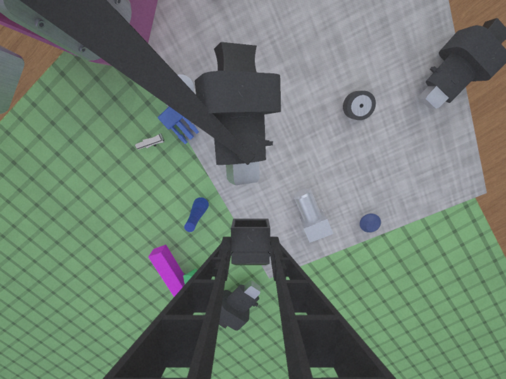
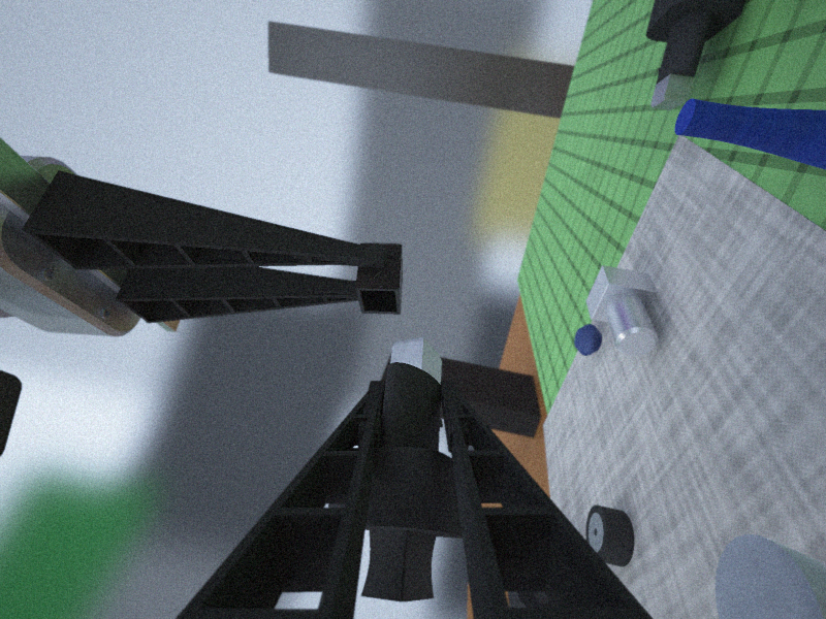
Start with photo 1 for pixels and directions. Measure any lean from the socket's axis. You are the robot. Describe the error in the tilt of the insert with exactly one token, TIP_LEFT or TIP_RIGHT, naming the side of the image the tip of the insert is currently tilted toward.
TIP_RIGHT
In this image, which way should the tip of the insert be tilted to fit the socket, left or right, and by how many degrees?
Left, 3 degrees
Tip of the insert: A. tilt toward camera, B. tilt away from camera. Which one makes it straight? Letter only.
A
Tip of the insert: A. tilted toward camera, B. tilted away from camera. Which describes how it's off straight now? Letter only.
B
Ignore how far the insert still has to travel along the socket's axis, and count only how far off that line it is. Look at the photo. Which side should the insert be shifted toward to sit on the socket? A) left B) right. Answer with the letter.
B
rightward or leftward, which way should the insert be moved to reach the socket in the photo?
rightward
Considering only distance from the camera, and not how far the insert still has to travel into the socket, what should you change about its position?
Move it closer to the camera
